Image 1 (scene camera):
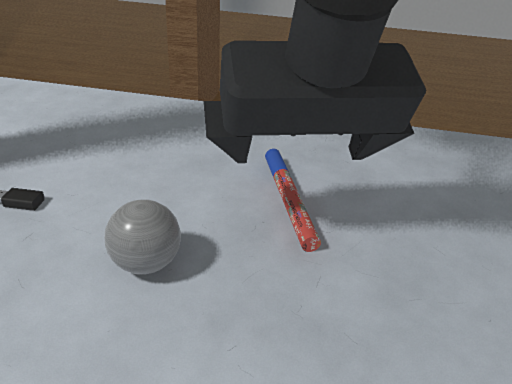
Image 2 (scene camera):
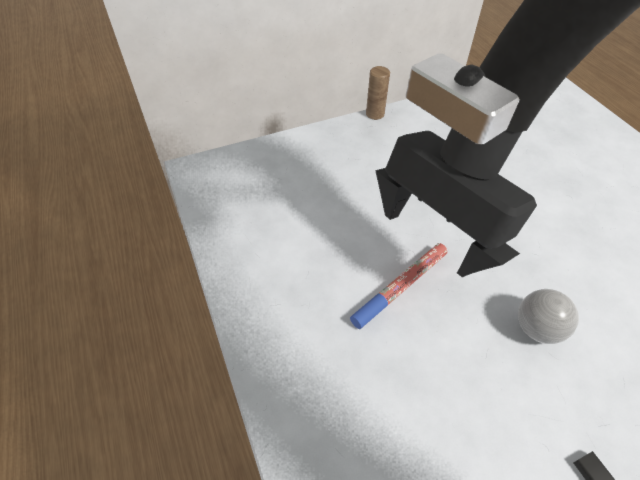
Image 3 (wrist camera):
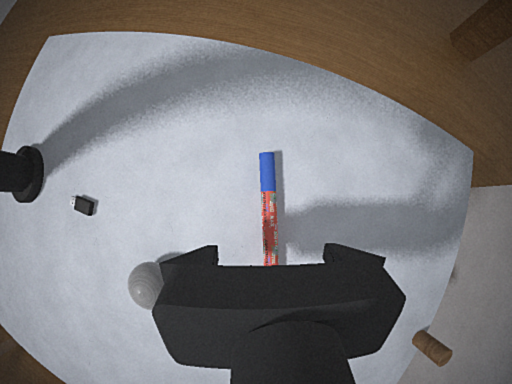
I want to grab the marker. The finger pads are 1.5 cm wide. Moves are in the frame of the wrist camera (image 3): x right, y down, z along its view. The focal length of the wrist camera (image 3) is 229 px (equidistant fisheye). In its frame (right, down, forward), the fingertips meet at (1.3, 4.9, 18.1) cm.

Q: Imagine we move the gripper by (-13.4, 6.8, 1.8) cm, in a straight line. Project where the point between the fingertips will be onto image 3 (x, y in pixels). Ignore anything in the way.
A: (140, 303)

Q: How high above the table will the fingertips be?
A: 3.9 cm

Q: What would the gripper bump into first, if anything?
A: The ball
